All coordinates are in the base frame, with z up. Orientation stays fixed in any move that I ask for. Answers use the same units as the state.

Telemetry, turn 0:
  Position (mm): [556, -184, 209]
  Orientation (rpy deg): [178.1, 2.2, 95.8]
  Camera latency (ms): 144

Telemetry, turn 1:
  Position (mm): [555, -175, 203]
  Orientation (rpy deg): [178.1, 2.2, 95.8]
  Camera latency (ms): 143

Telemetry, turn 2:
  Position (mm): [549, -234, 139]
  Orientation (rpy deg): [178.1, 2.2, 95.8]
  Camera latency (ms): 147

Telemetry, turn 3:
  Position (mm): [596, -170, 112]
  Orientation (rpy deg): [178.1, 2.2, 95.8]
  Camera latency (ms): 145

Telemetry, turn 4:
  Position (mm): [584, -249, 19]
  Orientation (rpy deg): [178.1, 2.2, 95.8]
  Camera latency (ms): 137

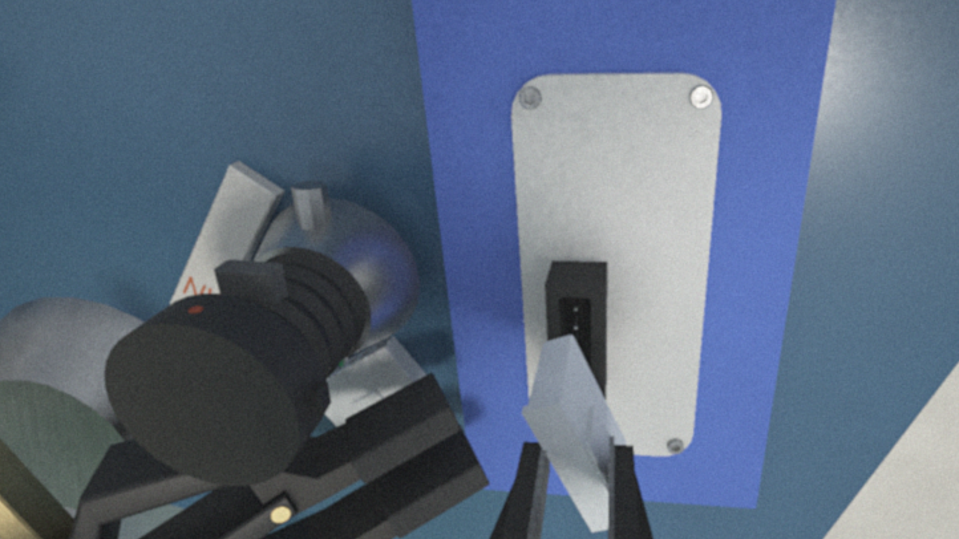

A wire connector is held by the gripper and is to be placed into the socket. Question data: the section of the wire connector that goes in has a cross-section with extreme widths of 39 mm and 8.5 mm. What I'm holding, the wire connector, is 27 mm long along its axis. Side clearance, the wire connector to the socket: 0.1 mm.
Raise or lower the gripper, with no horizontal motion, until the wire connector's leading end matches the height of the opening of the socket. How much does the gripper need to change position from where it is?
[0, 0, -14]

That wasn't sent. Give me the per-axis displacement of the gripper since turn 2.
[35, -15, -120]

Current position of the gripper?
[584, -249, 19]

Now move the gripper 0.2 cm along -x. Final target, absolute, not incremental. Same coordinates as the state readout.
[582, -249, 19]
